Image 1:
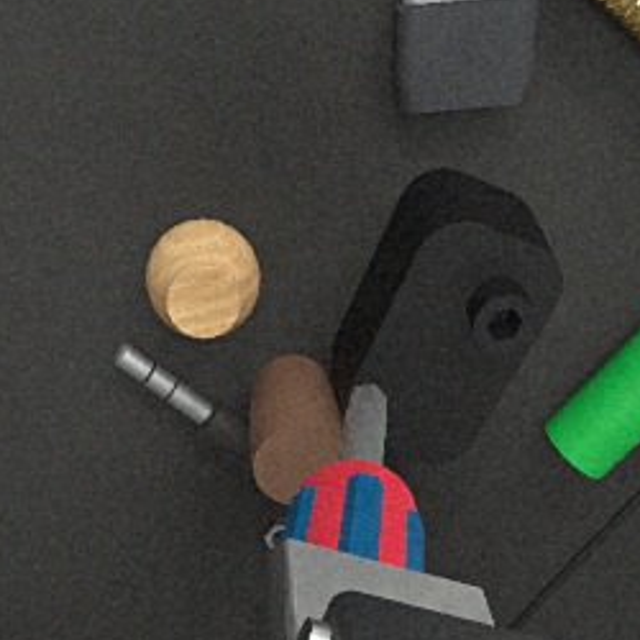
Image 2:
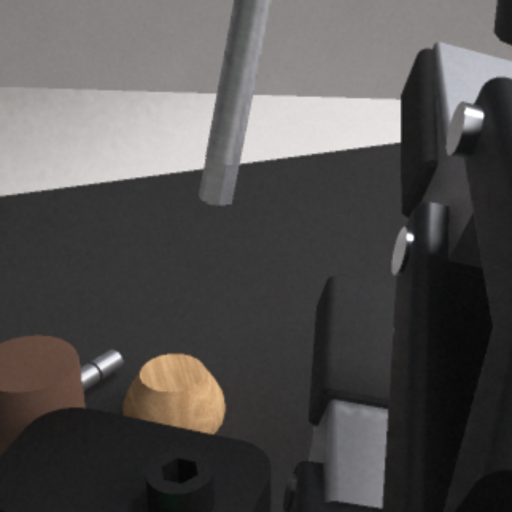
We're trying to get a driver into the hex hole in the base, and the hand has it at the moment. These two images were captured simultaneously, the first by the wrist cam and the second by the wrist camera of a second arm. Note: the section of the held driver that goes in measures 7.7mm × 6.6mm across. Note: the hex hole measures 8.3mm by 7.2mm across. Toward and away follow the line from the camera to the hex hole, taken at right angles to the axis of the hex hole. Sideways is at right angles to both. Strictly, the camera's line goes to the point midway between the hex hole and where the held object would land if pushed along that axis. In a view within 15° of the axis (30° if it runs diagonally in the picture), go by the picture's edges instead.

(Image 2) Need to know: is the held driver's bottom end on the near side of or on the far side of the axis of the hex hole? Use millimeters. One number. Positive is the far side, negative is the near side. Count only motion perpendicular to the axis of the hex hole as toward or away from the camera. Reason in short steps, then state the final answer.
Image 2: tip at [214, 201], hex hole at [179, 470]
Image 1: tip at [367, 401], hex hole at [504, 324]
Let g be the gap along the axis, d the offset away from image 2's camera, and s the offset to the right in image 2
s ≈ 9.3 mm
In image 2 it looks 57.9 mm out along the axis: 0.75 g + 0.66 d - 0.02 s = 57.9
In image 1 it looks -28.6 mm across the axis (right is positive): -0.9 d + 0.44 s = -28.6
Solving: g = 45.5 mm, d = 36.3 mm
So: 36.3
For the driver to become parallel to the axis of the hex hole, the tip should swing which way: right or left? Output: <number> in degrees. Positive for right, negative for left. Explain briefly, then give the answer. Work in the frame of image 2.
Tip at [214, 201]
30 mm back along its center line: [239, 70]
If it were straight, that would be at [212, 74]
The difference has a component of 28.1 px right
At about 4.78 px/mm, that's 28.1 / 4.78 = 5.9 mm
Its tail end leans asin(5.9 / 30) = 11° that way, so its tip points left
So: 11
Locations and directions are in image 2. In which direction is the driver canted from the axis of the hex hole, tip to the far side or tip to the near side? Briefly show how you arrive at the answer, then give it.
If it were straight, the driver would be seen about 63° from end-on
It's seen about 73° from end-on
Its tail end leans 73 - 63 = 10° to the far side, so its tip points to the near side
So: near side
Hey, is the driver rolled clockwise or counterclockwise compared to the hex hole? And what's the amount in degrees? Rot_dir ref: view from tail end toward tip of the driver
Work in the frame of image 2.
4 degrees counterclockwise
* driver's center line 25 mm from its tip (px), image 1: [361, 449]
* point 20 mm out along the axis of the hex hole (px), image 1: [522, 368]
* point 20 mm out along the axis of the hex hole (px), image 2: [176, 395]
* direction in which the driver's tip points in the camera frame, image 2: [-0.23, 0.93, 0.29]
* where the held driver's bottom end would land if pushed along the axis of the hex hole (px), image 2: [218, 367]
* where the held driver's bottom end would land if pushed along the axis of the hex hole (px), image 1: [345, 294]
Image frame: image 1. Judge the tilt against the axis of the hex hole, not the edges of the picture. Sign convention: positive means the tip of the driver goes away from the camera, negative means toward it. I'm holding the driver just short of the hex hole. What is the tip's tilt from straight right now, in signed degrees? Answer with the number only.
14
